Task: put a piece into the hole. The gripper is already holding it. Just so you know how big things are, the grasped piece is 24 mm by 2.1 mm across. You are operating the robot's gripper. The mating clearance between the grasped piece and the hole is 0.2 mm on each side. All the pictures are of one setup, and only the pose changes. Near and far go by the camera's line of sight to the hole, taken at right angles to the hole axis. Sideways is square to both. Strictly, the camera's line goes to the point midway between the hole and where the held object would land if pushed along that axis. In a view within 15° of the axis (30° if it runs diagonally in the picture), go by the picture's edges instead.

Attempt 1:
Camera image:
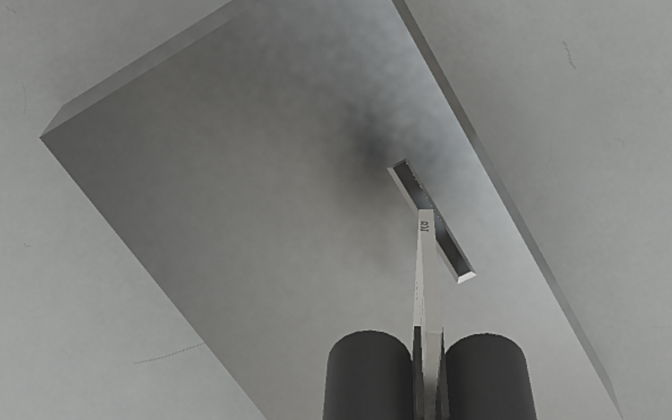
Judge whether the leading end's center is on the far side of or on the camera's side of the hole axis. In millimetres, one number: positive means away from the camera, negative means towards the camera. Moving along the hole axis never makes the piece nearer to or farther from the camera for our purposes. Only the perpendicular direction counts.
+1

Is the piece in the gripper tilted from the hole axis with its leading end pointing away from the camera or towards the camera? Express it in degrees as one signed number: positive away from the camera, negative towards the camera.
-1

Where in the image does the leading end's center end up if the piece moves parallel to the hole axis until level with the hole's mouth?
x=419, y=230

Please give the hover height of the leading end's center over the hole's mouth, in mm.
15 mm

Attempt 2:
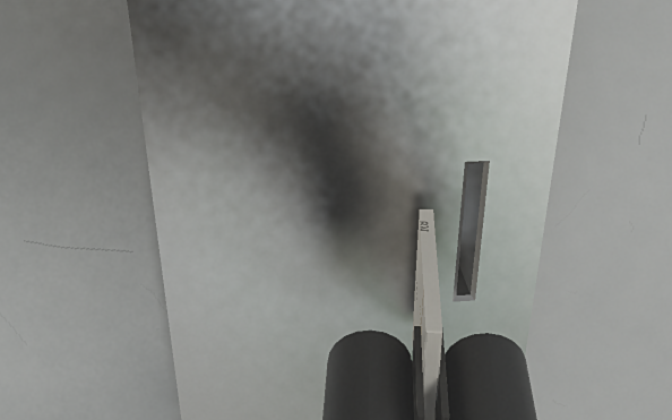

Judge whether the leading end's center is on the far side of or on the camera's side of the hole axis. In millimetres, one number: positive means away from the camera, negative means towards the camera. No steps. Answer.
+2

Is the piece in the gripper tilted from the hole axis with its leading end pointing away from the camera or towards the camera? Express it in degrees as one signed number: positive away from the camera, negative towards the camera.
+4

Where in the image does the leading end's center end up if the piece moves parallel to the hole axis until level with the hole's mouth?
x=419, y=265

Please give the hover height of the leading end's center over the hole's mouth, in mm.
3 mm
